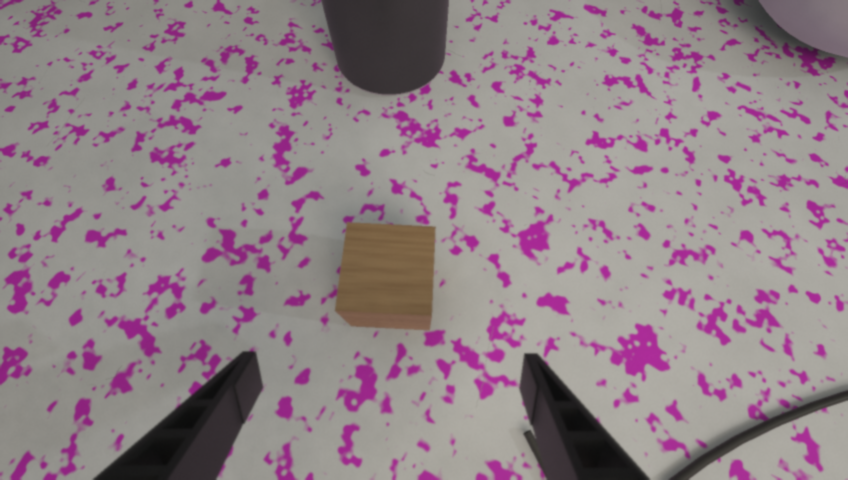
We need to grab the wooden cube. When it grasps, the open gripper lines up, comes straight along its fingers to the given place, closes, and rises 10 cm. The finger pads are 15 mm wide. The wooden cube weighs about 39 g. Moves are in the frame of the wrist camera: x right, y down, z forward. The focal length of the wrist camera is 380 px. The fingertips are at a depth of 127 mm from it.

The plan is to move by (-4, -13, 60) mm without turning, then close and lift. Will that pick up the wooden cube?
Yes

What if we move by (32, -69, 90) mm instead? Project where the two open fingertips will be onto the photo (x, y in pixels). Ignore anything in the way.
(384, 194) and (536, 196)

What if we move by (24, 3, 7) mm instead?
(338, 369) and (584, 371)
